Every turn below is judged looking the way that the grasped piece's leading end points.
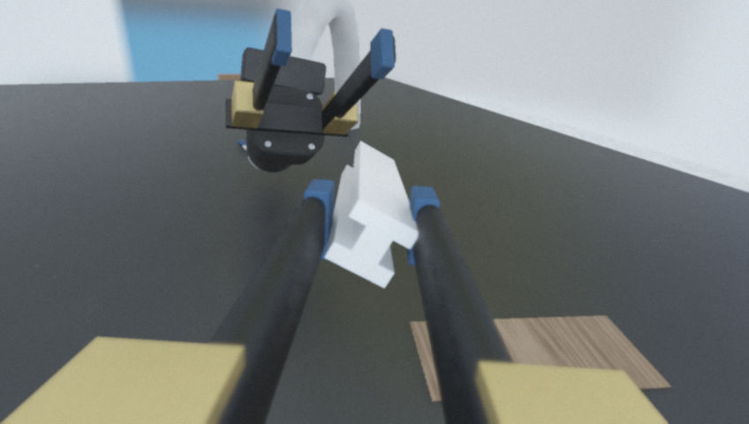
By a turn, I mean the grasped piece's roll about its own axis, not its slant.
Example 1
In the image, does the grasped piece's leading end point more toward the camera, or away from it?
Away
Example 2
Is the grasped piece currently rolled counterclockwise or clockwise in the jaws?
Clockwise
